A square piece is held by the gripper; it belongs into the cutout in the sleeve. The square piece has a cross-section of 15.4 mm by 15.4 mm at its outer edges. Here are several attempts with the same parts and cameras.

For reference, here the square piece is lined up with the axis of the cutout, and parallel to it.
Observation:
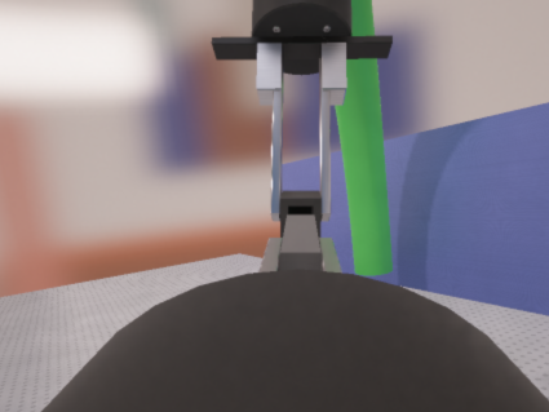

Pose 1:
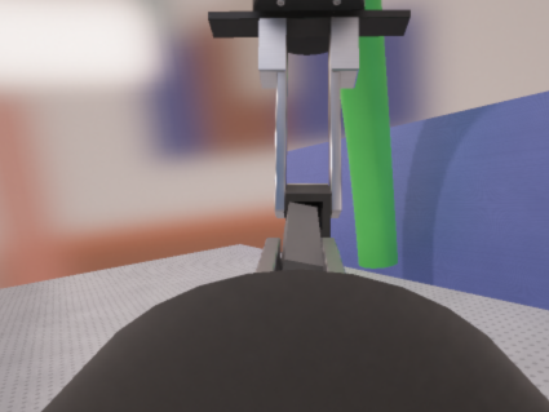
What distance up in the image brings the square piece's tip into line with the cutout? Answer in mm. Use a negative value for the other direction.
0
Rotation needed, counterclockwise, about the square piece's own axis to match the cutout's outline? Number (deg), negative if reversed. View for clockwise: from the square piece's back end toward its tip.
+11

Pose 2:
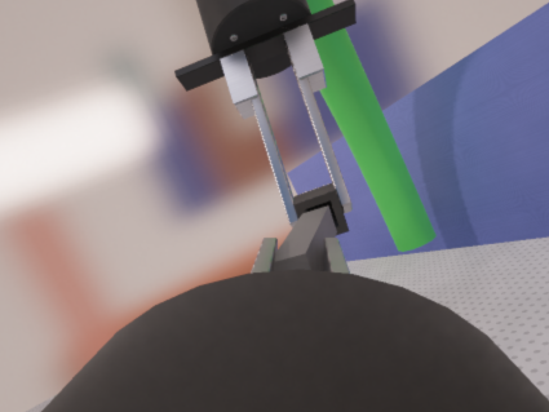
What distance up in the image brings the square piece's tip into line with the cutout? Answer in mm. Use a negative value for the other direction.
+1
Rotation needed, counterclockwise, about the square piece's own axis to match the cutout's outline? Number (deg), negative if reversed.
0

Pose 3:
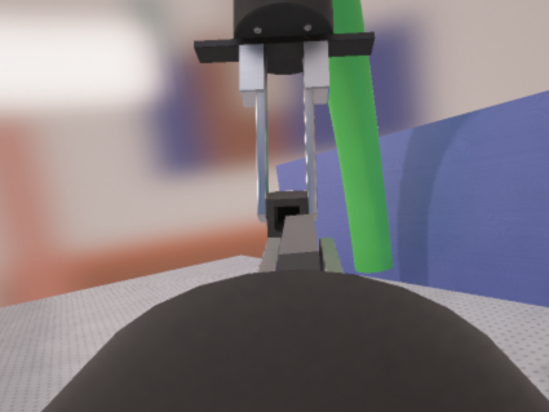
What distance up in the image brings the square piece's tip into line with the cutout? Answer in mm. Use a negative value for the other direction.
0
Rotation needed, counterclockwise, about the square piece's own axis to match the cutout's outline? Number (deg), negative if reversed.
-3

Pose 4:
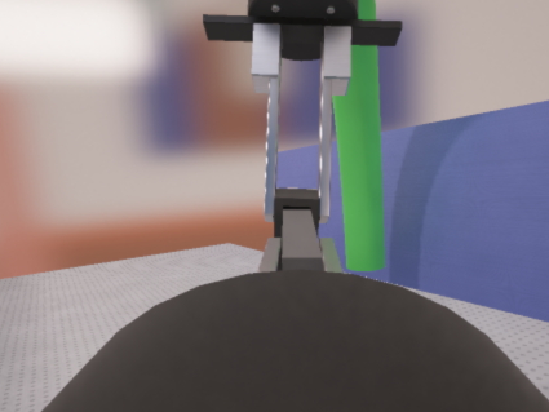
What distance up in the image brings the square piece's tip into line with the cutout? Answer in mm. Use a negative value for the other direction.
0
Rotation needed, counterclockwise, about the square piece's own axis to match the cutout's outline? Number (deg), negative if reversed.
-2

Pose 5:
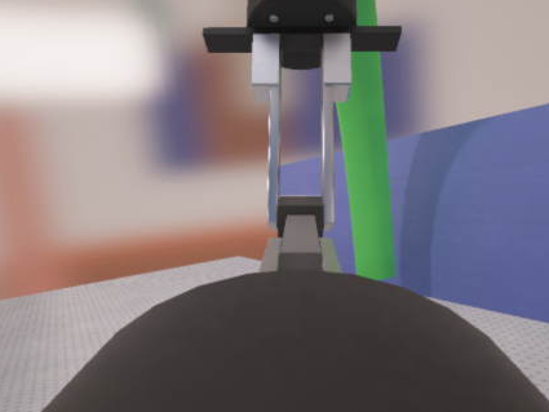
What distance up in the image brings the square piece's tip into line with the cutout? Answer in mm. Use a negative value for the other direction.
0
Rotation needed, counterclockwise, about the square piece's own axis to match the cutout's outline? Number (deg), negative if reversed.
0

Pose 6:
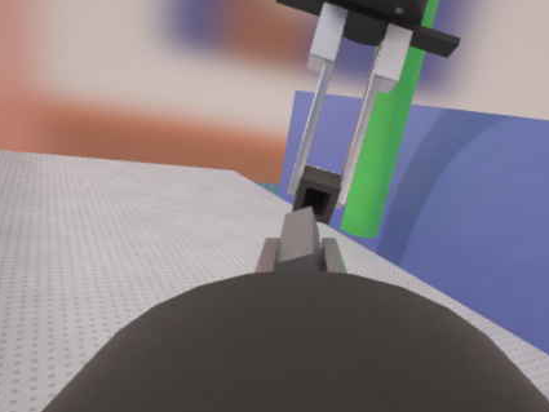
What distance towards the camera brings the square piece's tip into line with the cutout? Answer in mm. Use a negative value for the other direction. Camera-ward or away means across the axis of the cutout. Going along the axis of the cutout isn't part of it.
-1
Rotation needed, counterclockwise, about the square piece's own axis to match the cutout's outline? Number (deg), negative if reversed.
-34

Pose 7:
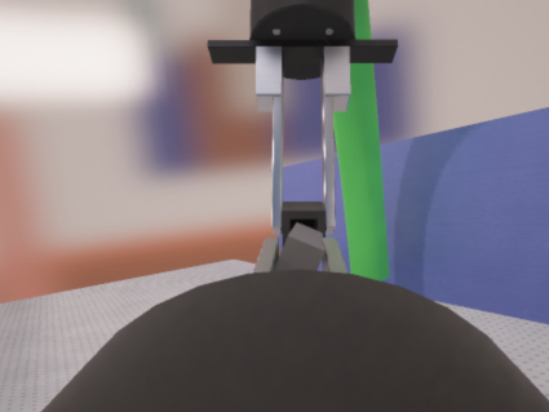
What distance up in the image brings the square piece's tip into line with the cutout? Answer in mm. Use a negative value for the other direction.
+2
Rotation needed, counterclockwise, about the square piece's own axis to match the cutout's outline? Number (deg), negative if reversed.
+22
